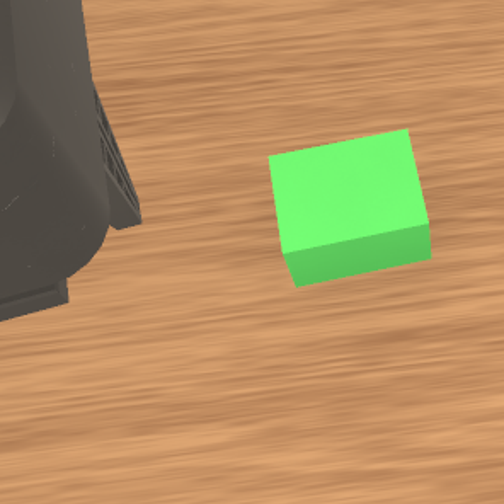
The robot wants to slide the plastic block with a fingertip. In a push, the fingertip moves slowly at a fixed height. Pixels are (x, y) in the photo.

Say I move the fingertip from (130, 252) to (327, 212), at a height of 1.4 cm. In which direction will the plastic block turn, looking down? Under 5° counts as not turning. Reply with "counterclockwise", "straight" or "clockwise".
straight
